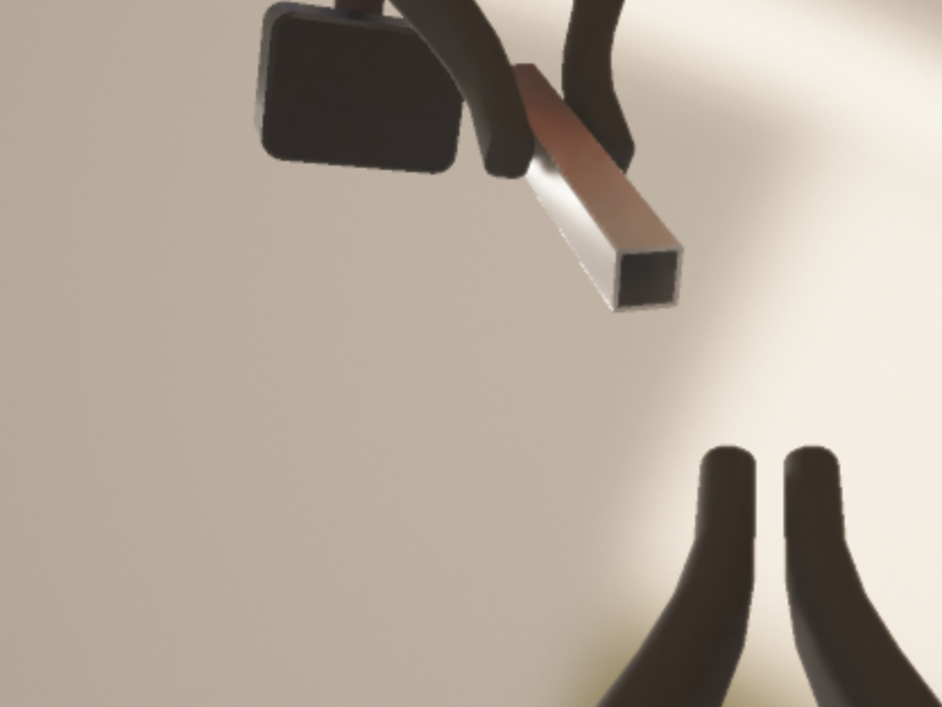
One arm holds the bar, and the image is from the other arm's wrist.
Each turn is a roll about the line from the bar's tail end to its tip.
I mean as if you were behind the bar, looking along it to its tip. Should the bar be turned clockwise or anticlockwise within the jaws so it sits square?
Anticlockwise
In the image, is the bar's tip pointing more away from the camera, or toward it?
Toward
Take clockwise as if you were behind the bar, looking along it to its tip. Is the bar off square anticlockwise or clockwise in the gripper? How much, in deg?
9° clockwise
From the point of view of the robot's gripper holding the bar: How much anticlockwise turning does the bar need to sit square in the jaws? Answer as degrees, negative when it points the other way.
9
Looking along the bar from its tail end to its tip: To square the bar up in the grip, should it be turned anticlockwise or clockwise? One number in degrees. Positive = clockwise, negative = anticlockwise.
-9
